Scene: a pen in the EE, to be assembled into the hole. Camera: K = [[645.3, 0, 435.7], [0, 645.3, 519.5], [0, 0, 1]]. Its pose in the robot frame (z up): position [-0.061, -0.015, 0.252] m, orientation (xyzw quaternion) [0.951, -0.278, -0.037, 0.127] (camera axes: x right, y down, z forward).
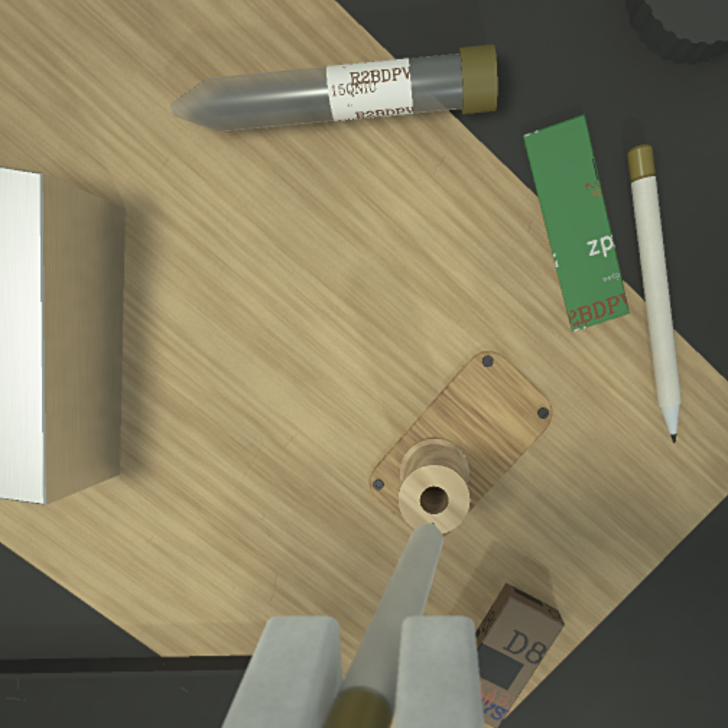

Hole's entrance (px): x=434, y=500
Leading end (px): x=432, y=523
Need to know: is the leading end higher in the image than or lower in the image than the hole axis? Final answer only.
Higher
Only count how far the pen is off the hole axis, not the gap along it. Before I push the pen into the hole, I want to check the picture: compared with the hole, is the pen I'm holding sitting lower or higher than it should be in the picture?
higher
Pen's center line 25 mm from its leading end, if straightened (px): x=432, y=552
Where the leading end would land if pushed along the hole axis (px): x=433, y=497
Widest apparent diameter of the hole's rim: 29 px
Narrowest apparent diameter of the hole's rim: 28 px
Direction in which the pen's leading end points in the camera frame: [0.10, -0.26, 0.96]
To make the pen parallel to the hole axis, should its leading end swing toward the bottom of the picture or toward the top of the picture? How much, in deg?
0°
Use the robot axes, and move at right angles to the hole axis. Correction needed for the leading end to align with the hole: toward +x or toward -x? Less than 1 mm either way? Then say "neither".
neither
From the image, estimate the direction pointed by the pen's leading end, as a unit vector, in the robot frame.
[0.08, -0.05, -1.00]
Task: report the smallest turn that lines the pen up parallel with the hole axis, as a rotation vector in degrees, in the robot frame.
[3, 5, 0]
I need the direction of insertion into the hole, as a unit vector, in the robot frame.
[0.00, 0.00, -1.00]
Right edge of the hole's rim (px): x=448, y=500
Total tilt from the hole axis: 5°
